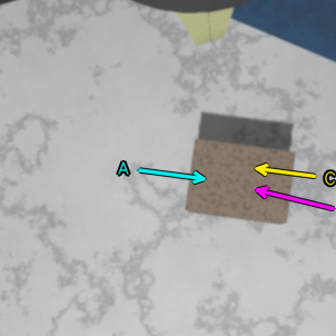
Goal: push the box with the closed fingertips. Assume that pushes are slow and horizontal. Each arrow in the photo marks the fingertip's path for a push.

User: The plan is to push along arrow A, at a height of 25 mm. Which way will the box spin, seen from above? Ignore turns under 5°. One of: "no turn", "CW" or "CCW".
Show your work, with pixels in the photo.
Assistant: The push goes from (139, 170) to (203, 178).
In the photo, it goes mostly right.
The center of mass is at (239, 184).
The push's line passes through the center of mass.
Pushing right, through the center of mass, slides it with almost no turn.
Answer: no turn
